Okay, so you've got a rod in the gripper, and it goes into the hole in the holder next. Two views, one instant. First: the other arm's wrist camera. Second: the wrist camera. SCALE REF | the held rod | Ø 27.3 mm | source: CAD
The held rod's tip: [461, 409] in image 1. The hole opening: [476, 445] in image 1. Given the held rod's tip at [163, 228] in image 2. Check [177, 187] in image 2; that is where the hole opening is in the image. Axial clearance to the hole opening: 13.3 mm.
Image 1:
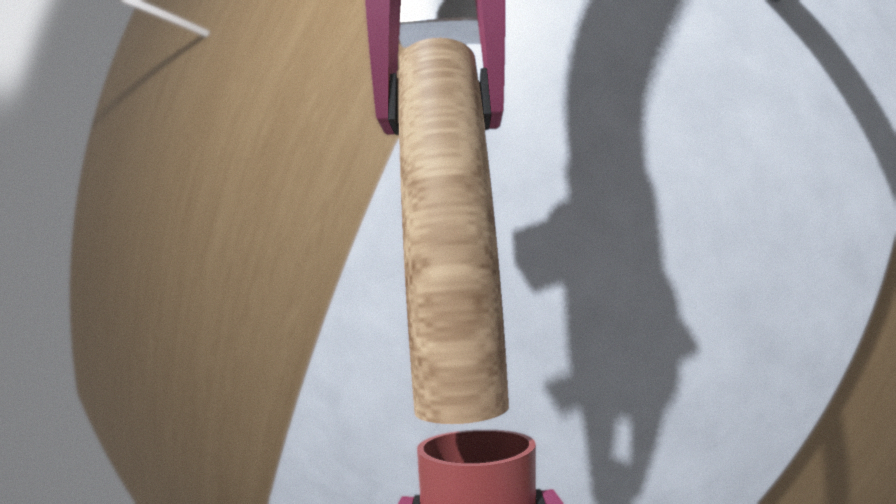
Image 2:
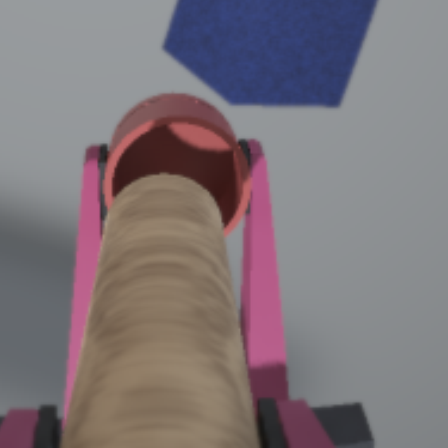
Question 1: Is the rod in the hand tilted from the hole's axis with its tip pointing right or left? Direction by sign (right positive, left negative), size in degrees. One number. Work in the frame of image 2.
1.6
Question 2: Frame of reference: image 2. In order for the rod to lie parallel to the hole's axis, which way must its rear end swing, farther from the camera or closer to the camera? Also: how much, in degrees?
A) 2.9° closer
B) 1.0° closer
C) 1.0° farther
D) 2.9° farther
A
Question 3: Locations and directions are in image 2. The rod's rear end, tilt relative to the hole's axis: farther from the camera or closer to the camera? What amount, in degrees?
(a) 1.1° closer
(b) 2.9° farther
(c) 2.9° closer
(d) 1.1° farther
b
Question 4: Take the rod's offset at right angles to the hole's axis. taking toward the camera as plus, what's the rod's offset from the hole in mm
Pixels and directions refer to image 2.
-6.1 mm
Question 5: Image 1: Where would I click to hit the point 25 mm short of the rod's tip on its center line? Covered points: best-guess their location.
[455, 324]
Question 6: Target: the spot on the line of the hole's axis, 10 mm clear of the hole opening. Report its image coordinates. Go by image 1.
[475, 415]
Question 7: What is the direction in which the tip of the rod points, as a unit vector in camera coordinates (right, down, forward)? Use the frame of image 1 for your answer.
[0.07, 0.99, -0.16]
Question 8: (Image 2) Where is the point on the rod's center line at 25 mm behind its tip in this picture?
[163, 271]
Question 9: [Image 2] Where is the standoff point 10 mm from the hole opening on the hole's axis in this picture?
[179, 198]
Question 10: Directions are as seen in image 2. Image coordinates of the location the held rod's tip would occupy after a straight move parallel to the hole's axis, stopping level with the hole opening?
[162, 211]
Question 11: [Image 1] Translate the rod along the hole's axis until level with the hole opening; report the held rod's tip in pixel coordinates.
[463, 452]
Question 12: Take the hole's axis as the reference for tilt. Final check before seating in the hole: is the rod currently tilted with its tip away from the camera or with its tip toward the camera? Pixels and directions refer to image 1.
It is tilted with its tip 3.0° away from the camera.
